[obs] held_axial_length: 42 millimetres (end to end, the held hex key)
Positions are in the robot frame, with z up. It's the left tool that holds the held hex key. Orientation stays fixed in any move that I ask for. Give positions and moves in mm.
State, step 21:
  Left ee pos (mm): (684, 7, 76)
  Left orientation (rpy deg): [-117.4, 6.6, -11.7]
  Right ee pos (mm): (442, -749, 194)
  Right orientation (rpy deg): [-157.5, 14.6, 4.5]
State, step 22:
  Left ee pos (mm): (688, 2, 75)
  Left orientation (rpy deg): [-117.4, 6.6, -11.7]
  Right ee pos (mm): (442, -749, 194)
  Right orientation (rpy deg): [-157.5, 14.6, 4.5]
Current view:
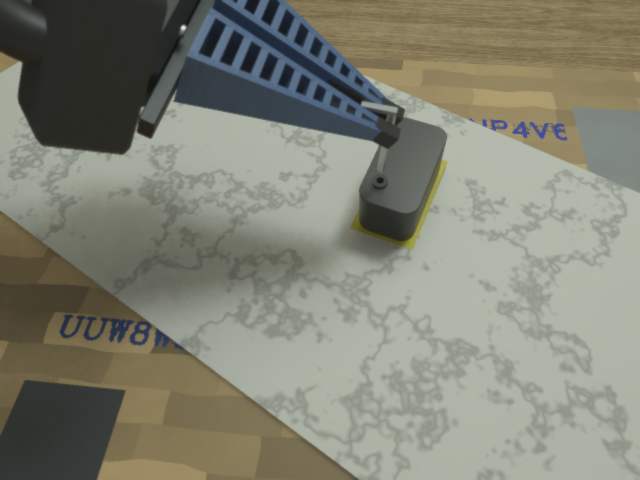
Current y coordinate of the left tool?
2 mm
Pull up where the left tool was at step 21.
(684, 7, 76)
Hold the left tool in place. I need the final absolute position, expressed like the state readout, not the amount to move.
(688, 2, 75)
